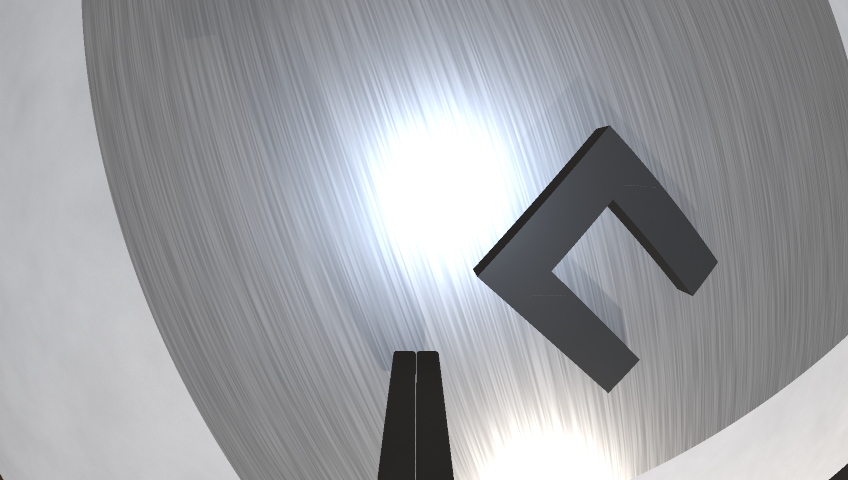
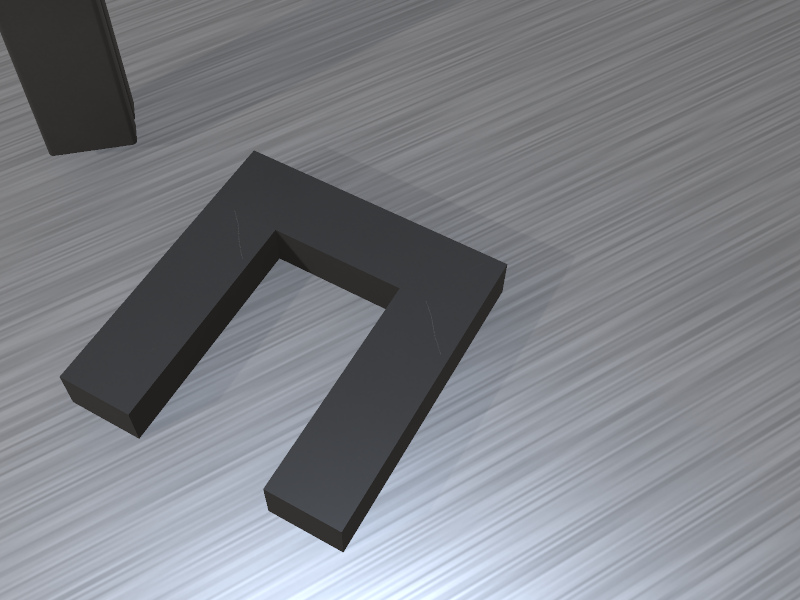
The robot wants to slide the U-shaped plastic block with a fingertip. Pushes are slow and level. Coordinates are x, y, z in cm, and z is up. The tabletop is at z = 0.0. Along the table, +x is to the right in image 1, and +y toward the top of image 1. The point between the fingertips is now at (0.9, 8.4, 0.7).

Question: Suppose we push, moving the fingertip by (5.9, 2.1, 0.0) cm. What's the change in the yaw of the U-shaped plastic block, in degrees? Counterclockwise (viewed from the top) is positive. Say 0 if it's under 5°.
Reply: 13

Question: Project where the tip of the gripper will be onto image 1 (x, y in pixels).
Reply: (573, 321)

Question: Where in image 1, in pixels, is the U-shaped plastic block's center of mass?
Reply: (600, 257)

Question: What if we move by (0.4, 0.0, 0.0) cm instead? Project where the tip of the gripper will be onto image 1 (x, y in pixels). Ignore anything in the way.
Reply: (425, 377)

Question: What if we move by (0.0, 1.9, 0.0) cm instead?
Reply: (415, 330)
